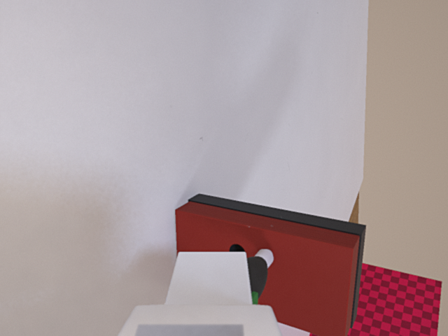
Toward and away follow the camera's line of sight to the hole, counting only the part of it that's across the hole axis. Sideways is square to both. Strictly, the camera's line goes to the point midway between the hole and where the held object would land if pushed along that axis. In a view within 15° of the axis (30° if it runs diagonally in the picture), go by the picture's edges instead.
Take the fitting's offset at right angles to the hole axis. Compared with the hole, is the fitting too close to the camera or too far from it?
Too close
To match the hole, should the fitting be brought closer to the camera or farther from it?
Farther
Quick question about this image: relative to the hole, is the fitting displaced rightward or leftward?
It's displaced rightward.
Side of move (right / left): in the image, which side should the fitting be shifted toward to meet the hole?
Left
